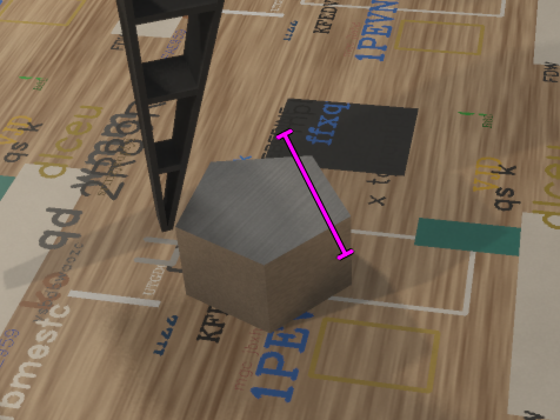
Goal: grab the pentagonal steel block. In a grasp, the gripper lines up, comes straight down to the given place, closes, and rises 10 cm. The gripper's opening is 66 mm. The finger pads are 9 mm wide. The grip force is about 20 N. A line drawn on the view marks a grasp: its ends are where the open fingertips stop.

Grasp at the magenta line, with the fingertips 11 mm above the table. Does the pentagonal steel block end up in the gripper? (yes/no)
no
